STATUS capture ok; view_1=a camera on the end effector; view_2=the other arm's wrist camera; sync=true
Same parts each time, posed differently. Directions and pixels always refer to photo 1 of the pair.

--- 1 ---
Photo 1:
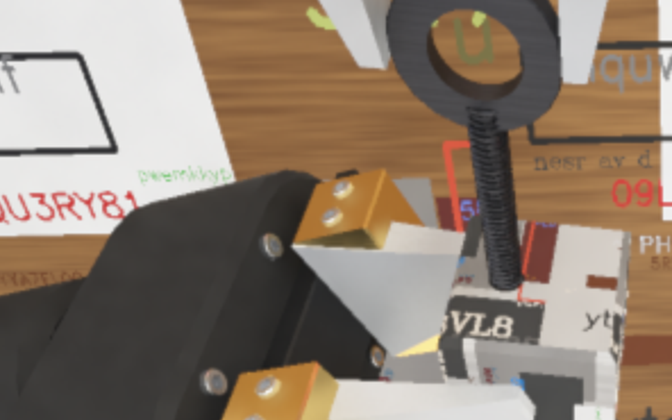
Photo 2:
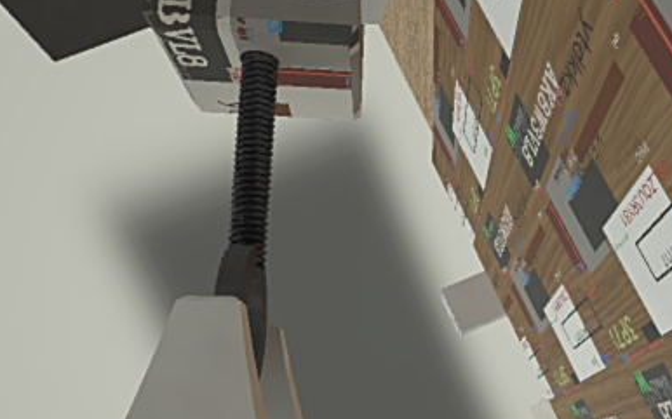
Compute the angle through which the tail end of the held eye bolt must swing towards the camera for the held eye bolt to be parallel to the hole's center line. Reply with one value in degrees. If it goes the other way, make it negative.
0
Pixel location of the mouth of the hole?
(506, 278)

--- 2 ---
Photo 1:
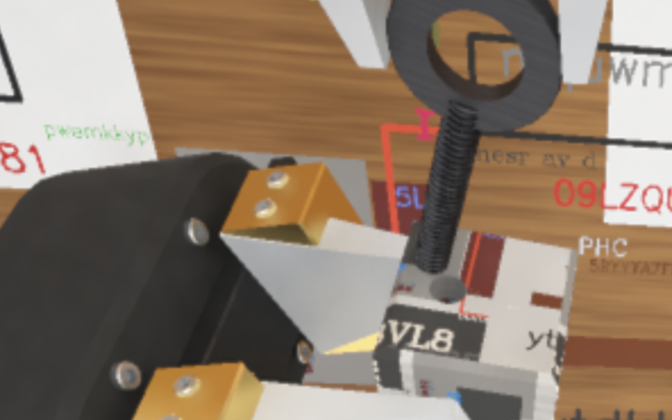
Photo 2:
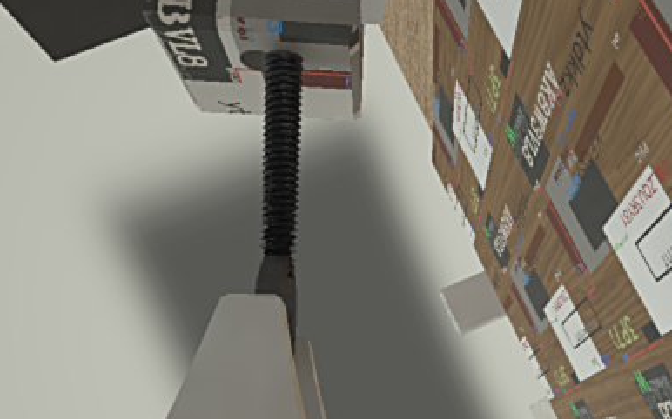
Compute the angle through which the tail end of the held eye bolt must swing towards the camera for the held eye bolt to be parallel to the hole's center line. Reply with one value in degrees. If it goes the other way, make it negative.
-3
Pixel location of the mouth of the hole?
(448, 289)
